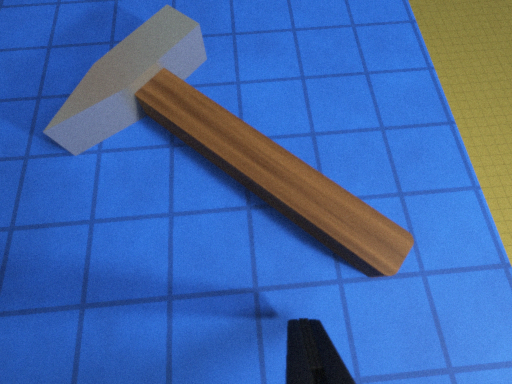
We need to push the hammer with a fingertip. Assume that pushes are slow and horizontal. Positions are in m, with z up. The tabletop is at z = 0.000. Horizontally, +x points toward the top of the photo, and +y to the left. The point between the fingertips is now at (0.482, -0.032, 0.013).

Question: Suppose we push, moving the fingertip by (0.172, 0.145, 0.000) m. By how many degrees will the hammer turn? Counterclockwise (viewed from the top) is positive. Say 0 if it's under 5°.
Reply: -49
